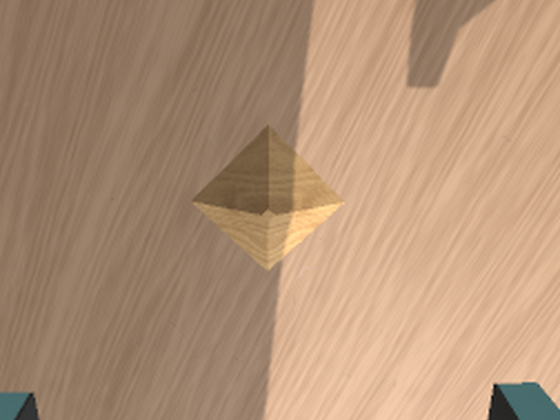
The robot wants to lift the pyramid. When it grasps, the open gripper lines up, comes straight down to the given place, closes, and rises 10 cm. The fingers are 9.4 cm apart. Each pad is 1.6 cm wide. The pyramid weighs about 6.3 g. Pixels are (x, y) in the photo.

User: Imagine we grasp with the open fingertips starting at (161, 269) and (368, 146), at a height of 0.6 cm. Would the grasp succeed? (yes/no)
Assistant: no
